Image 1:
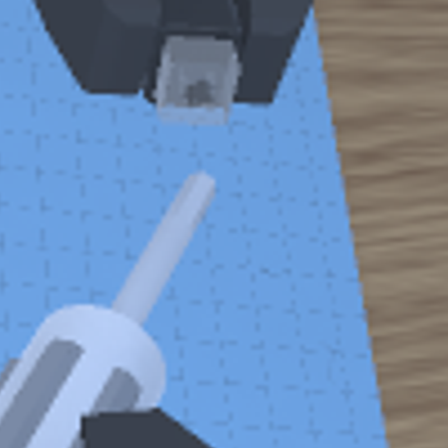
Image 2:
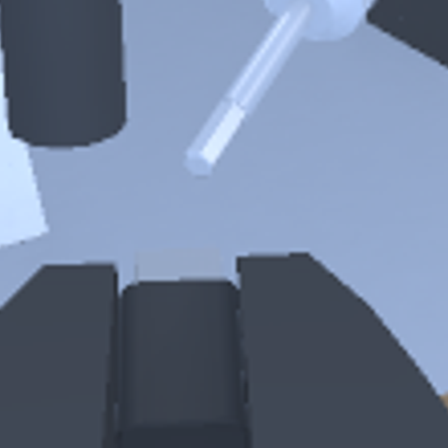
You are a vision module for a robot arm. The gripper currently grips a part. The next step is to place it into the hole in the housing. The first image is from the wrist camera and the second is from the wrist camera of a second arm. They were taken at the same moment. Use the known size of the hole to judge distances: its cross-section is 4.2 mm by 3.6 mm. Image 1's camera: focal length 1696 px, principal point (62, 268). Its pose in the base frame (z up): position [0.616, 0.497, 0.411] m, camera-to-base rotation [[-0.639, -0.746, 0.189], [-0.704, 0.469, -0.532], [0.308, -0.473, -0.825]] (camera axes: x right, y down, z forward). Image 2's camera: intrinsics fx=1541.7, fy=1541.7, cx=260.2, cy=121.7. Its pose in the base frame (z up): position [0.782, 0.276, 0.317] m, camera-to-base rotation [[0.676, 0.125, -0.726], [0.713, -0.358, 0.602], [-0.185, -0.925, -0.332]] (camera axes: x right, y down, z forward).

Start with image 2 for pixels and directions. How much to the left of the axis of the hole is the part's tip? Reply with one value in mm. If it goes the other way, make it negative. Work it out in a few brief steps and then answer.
Tip at (197, 166), hole at (179, 281)
Gap along the axis ≈ 18.5 mm
Pushed straight in, it lands at (202, 282)
Its miss has a component of 22.7 px right
Scale that way ≈ 9.62 px/mm
Offset = 22.7 / 9.62 = 2.4 mm
=> -2.4
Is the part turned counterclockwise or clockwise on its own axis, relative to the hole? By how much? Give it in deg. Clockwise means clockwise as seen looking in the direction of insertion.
Unclear from this view: probably between 4° clockwise and 32° counterclockwise. I'd look again from closer, or from another side.
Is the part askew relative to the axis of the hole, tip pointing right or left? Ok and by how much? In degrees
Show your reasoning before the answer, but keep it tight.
Tip at (197, 166)
30 mm back along its center line: (294, 19)
If it were straight, that would be at (190, 13)
The difference has a component of 102.7 px right
At about 7.82 px/mm, that's 102.7 / 7.82 = 13.1 mm
Its rear end leans asin(13.1 / 30) = 26° that way, so its tip points left
=> 26° left
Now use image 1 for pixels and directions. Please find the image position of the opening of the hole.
(199, 94)
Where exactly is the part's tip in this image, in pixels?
(202, 184)
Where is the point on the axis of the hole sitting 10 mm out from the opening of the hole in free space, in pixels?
(211, 140)
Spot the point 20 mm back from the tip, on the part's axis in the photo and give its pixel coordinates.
(148, 277)
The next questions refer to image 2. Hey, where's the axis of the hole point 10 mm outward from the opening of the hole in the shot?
(177, 216)
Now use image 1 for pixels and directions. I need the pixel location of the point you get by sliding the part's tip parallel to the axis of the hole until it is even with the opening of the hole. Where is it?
(181, 94)
